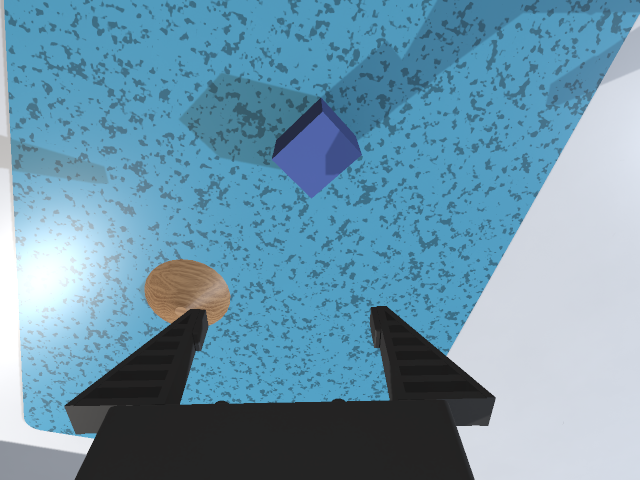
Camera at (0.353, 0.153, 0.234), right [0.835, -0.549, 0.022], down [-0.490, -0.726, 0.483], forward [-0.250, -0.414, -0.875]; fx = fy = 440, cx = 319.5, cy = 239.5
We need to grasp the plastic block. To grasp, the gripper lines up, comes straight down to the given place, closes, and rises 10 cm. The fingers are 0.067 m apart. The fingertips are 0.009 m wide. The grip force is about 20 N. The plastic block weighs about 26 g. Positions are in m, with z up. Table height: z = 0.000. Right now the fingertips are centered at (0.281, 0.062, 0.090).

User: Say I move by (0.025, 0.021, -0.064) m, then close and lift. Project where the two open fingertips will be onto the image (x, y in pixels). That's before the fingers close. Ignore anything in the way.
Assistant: (243, 187) and (376, 185)

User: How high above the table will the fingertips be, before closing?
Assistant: 0.025 m

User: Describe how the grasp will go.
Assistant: It slips out as the fingers close.

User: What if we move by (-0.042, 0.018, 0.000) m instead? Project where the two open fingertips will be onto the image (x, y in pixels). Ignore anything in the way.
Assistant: (103, 334) and (263, 332)

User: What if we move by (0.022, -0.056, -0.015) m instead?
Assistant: (325, 354) and (464, 351)

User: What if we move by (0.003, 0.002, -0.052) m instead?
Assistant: (231, 247) and (361, 246)

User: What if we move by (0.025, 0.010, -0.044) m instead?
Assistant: (253, 221) and (394, 219)

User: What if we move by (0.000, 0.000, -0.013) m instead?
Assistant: (213, 299) and (366, 297)

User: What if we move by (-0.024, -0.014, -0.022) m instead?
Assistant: (196, 330) and (335, 328)

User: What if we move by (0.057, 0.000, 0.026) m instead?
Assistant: (324, 290) and (527, 287)

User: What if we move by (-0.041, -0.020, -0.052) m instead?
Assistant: (192, 315) and (313, 313)
